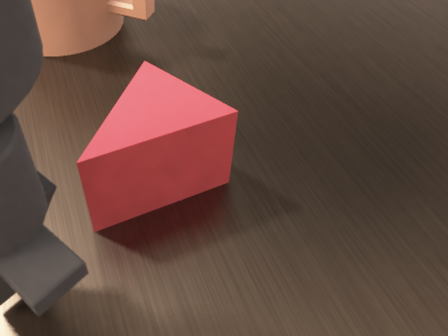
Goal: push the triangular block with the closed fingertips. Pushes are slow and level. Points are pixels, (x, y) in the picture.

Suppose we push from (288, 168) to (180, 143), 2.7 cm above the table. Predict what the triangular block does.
It slides, and turns counterclockwise by about 25° (seen from above).
